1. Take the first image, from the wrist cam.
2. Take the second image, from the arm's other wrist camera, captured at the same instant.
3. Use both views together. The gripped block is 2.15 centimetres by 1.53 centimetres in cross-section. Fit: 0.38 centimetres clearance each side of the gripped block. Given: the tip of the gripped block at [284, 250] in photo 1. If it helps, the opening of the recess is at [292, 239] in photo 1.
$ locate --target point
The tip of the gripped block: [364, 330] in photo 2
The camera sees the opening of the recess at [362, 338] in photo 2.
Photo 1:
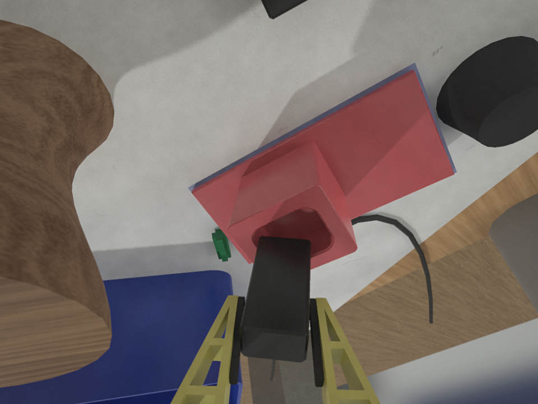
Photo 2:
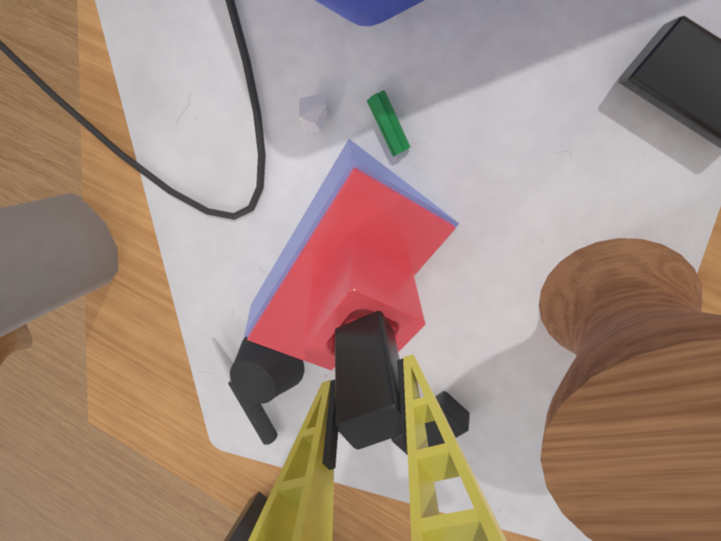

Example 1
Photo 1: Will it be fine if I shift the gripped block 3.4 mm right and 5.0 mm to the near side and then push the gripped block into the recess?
Not yet. Tilt the gripped block's rear end 3.4° right and 2.1° to the near side, pivoting on its tip. Turn it 32.2° counterclockwise, as seen from its rear end. Then make that move, and guide it straight in.

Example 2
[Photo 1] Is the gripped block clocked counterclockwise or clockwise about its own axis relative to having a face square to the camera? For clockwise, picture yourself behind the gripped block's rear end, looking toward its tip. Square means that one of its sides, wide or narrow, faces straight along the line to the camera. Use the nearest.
counterclockwise
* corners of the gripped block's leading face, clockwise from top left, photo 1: [261, 236], [309, 240], [306, 264], [261, 260]
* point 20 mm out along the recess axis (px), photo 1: [292, 273]
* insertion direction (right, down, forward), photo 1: [0.05, -0.52, 0.85]
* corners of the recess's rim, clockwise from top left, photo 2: [357, 306], [404, 327], [367, 367], [322, 349]
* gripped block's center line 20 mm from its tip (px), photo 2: [368, 367]
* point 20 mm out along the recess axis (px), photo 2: [364, 377]
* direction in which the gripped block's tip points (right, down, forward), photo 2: [-0.07, -0.54, 0.84]
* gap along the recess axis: 1.0 mm
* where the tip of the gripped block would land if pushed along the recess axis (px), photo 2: [364, 328]
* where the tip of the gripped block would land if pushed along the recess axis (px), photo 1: [284, 249]

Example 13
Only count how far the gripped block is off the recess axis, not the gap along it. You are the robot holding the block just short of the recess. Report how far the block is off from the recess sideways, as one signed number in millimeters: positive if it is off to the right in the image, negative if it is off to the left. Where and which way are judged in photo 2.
+0.9 mm

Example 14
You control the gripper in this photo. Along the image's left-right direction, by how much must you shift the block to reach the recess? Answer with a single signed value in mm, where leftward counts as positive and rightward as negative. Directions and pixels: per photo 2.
+0.9 mm
